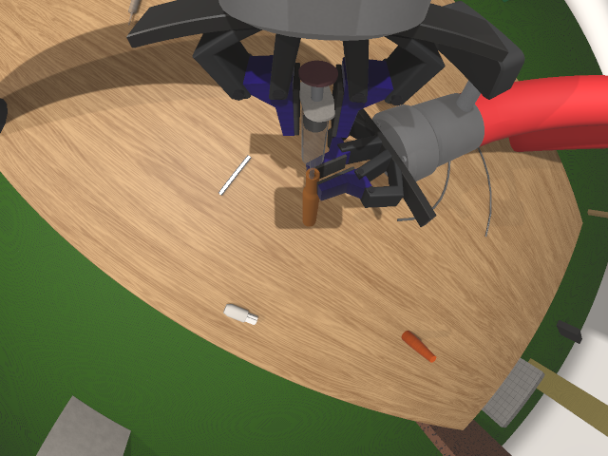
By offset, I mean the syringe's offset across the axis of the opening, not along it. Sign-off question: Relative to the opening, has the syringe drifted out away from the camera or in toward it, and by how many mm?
In toward the camera, 3.2 mm
